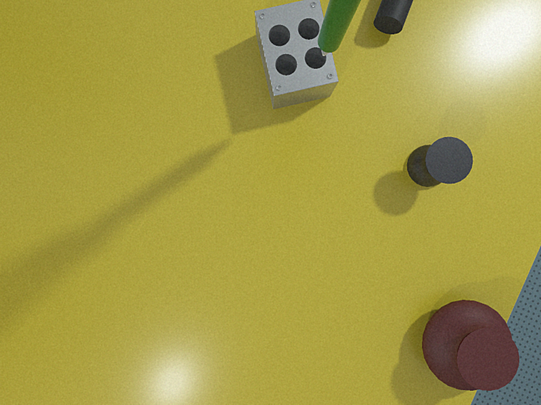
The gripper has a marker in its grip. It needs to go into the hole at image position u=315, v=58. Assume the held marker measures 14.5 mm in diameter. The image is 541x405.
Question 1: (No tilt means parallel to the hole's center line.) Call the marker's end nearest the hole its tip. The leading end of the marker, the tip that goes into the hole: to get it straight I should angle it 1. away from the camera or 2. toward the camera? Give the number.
2
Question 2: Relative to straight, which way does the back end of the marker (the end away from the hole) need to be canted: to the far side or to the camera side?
Far side
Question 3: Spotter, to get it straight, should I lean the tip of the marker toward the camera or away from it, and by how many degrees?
Toward the camera, 4°
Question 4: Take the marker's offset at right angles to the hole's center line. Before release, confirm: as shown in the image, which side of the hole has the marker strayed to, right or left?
Right
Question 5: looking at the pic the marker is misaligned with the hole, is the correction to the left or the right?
to the left
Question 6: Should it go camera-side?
No.
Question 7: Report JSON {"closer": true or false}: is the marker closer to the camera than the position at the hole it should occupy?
{"closer": true}
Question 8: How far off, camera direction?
11.8 mm too close to the camera.
